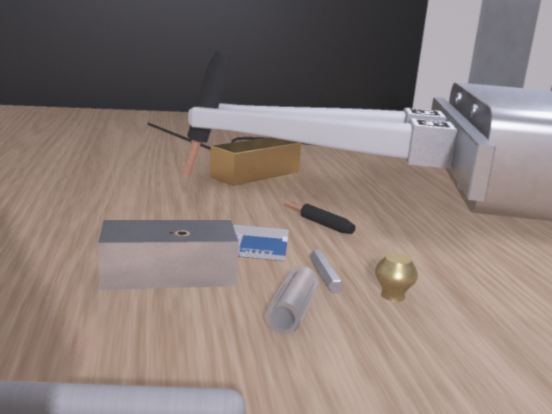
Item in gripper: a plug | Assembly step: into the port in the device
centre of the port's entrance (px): [182, 233]
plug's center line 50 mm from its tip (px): [218, 68]
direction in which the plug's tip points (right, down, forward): [-0.33, 0.89, 0.33]
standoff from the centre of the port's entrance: 29 mm
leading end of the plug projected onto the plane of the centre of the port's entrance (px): [184, 235]
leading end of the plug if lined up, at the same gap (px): [183, 173]
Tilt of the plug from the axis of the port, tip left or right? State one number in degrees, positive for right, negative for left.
-14
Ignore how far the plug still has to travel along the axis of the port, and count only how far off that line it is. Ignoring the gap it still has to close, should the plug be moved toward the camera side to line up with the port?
No
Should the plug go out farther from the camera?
Yes
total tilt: 15°
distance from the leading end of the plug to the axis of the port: 3 mm
